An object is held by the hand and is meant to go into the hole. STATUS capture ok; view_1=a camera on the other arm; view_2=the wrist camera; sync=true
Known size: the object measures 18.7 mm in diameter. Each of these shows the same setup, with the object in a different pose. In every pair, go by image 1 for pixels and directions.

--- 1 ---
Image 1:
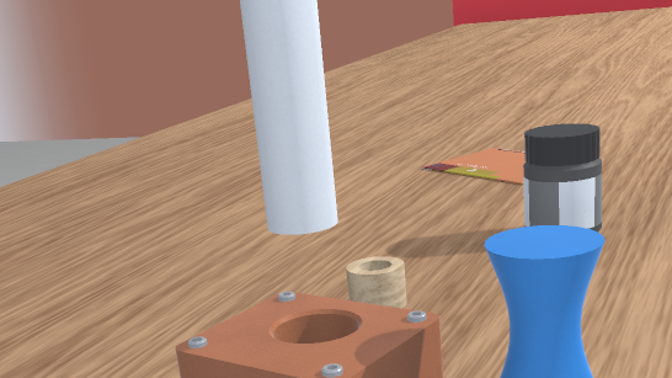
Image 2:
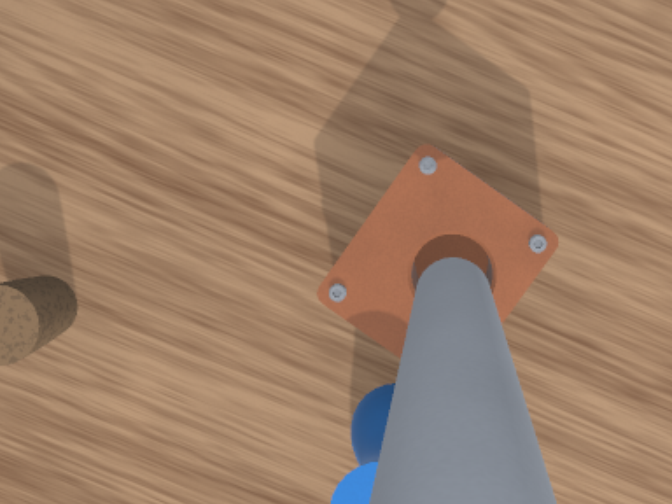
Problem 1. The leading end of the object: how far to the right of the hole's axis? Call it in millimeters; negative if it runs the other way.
-0.4
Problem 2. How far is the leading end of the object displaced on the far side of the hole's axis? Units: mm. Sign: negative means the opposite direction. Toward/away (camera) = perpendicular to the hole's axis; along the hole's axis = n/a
0.0
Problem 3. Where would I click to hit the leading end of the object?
(302, 224)
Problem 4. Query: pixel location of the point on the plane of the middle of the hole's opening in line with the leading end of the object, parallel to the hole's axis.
(314, 325)
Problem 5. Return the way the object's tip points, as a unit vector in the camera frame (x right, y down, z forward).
[0.11, 0.93, 0.36]
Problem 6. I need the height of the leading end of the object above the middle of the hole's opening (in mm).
28.8

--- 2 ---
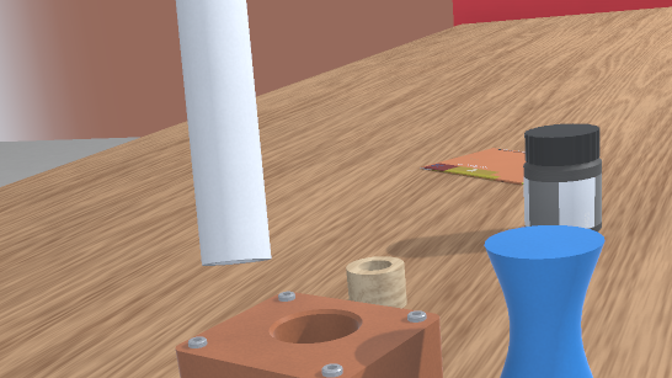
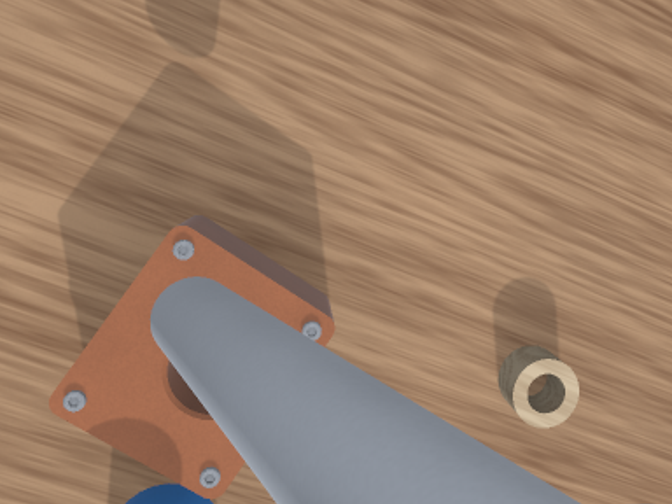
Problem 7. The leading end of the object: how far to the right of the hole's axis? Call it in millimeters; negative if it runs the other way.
-19.1
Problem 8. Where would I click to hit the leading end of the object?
(236, 262)
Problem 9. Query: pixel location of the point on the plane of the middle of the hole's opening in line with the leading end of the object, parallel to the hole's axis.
(246, 334)
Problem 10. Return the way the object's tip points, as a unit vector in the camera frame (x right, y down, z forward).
[0.10, 1.00, 0.02]
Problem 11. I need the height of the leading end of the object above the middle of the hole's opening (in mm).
20.8

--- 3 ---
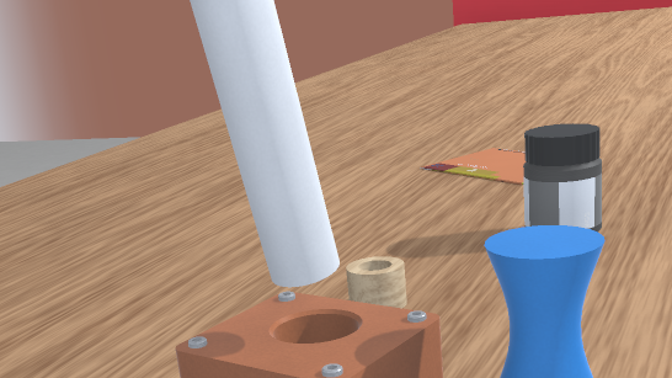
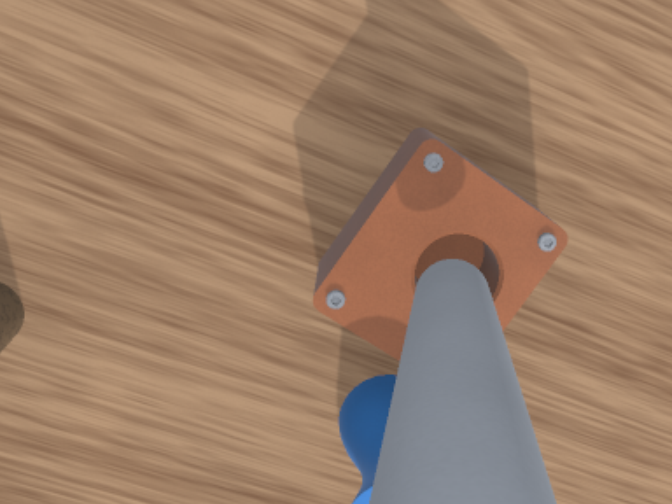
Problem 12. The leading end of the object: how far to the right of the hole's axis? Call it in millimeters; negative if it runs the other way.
-1.1
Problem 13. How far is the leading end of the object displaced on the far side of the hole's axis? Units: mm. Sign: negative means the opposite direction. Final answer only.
-4.0
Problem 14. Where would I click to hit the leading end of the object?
(305, 269)
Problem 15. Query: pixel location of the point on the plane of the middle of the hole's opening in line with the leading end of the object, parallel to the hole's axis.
(312, 331)
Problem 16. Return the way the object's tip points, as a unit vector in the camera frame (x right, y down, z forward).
[0.25, 0.85, 0.46]
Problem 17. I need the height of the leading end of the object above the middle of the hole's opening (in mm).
17.5

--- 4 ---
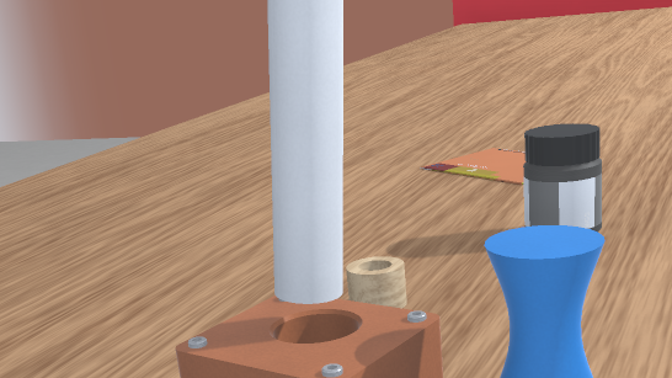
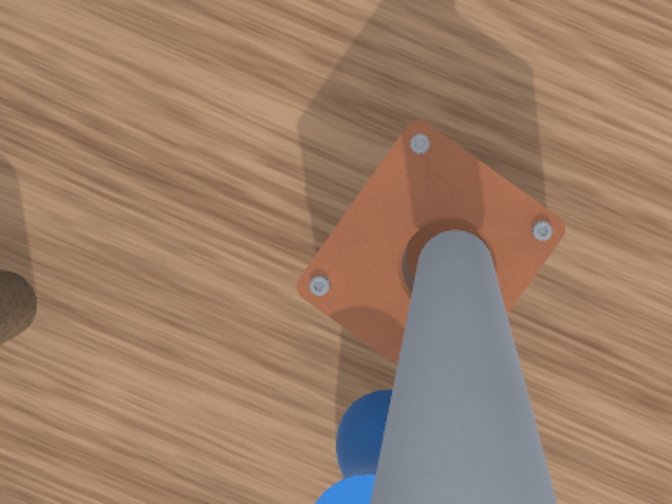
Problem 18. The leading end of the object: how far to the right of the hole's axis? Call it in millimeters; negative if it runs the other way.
-0.9
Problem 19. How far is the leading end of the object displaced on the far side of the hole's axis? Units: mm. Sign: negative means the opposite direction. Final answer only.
2.1
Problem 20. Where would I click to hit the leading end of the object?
(308, 292)
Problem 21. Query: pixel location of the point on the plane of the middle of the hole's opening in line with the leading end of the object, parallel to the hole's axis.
(312, 323)
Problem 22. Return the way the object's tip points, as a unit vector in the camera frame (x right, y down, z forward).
[0.02, 0.93, 0.37]
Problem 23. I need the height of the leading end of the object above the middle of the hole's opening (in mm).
9.1

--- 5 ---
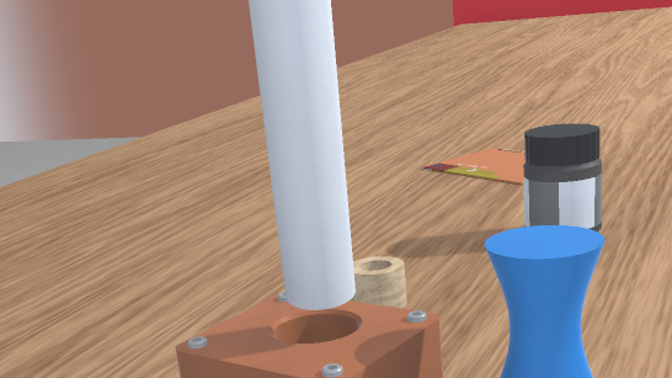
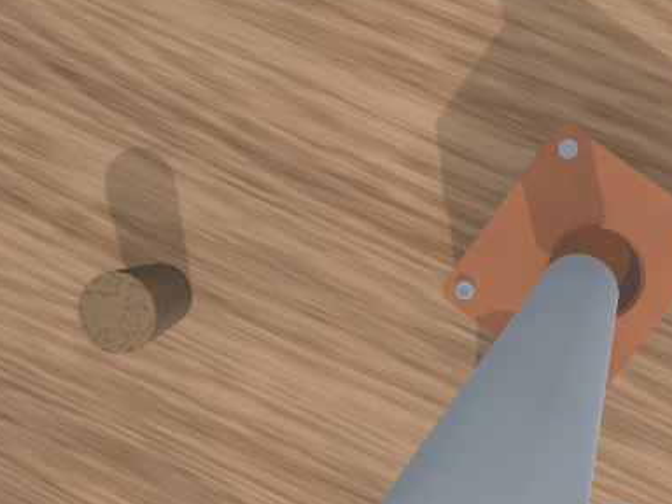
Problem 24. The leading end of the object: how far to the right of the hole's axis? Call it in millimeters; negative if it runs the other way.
2.3
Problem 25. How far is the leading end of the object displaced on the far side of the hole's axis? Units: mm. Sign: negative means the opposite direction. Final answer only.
-4.6
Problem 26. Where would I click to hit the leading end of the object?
(320, 293)
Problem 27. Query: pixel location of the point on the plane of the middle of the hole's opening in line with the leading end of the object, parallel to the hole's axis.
(324, 330)
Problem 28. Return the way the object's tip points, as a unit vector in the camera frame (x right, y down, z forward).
[0.11, 0.87, 0.49]
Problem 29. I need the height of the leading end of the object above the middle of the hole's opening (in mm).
10.8

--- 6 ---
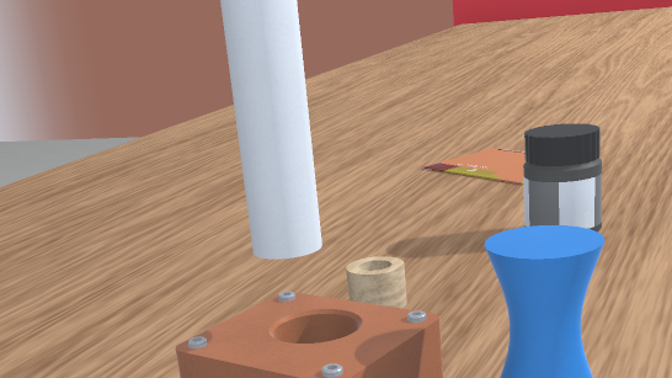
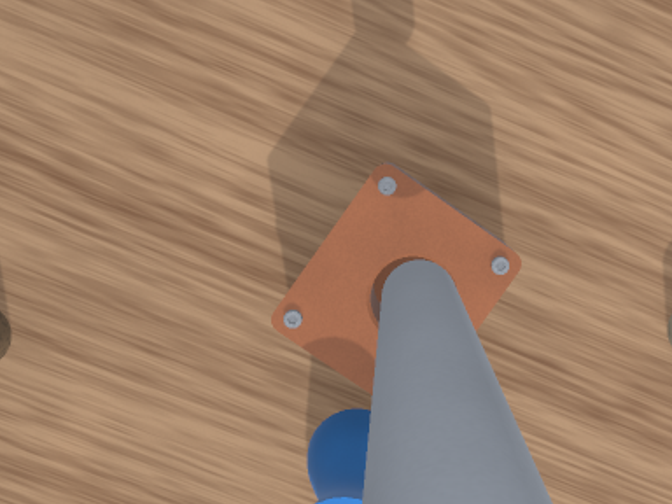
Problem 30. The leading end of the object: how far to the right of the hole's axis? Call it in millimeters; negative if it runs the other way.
-5.2
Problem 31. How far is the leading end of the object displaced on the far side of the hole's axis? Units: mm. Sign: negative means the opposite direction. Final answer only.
1.7
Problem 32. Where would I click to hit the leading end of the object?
(287, 248)
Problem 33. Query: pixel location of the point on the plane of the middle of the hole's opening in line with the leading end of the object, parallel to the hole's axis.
(296, 325)
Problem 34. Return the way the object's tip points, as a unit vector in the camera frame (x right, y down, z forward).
[0.11, 0.93, 0.35]
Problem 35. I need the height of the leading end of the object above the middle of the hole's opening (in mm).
22.2
